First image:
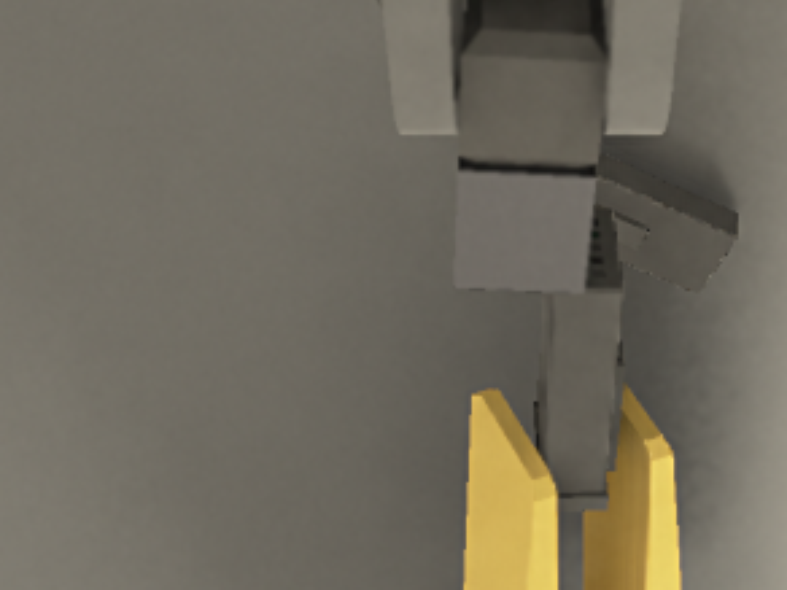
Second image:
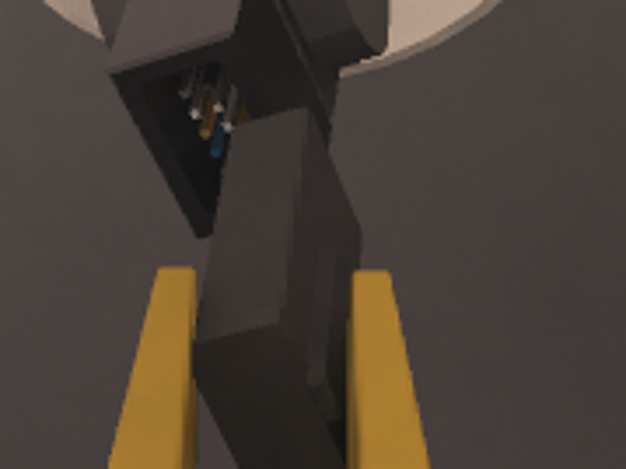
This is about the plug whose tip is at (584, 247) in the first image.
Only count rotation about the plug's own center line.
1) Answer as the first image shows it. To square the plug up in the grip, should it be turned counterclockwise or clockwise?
Counterclockwise
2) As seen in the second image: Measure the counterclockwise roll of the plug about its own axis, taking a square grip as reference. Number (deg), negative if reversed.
22
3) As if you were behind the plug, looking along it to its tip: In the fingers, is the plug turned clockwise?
No
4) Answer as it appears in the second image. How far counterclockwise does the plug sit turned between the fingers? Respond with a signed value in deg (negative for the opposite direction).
22
